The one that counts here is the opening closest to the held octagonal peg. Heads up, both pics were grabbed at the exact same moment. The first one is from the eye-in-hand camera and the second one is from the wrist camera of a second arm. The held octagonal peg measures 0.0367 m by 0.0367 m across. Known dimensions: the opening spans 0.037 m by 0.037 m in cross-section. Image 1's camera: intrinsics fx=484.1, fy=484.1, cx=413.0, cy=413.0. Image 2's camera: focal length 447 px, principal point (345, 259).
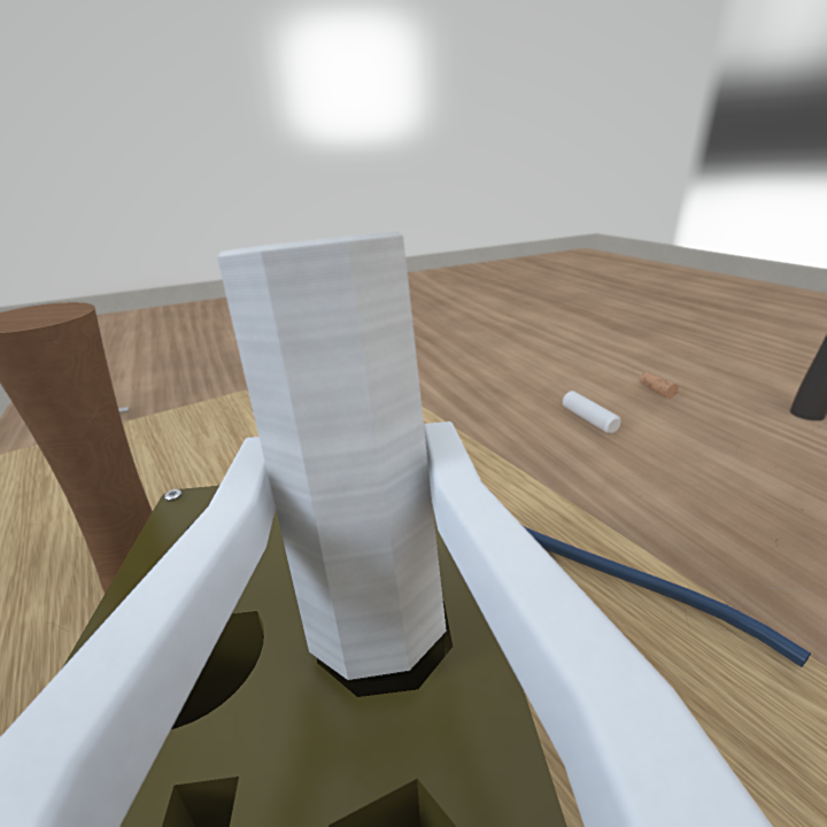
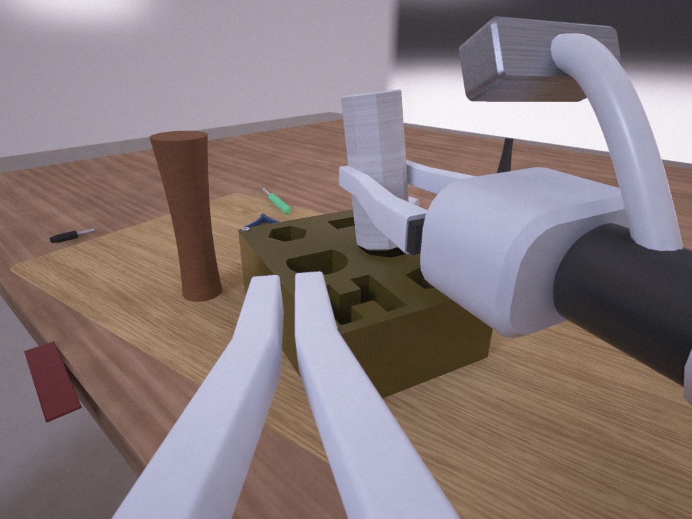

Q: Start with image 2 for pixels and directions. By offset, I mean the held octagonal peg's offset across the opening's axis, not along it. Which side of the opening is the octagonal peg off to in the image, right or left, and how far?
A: Left, 1.3 mm

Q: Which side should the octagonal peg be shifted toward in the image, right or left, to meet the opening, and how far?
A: Right, 1.3 mm

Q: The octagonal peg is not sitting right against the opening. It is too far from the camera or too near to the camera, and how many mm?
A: Too near to the camera, by 0.8 mm.

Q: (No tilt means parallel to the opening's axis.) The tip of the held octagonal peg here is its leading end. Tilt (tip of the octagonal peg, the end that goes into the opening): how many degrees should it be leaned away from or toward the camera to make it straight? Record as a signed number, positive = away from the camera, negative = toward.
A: 5°

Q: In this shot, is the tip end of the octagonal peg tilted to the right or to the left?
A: It's tilted to the right.
